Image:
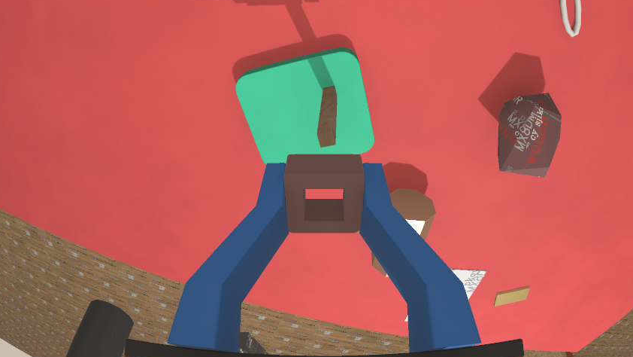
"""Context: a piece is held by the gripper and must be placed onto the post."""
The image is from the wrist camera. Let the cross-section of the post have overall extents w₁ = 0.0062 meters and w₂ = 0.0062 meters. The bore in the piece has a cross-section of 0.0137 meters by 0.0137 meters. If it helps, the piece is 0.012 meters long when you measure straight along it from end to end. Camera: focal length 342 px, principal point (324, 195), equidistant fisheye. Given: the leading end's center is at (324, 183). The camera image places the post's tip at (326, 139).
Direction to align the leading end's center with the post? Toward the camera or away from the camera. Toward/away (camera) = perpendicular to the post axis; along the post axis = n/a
toward
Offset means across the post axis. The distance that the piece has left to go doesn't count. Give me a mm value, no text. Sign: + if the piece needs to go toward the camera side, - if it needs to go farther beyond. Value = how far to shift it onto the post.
7.1
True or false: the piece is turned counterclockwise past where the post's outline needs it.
False
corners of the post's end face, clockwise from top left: (316, 134), (332, 131), (335, 144), (320, 147)
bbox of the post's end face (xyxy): [316, 131, 335, 147]
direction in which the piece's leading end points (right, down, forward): [0.00, -0.61, 0.79]
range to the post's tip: 13.5 cm
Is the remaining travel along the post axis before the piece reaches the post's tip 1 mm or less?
no
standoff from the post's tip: 19.8 mm
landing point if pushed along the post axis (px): (326, 155)
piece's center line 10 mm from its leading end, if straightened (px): (322, 201)
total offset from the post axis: 7.1 mm
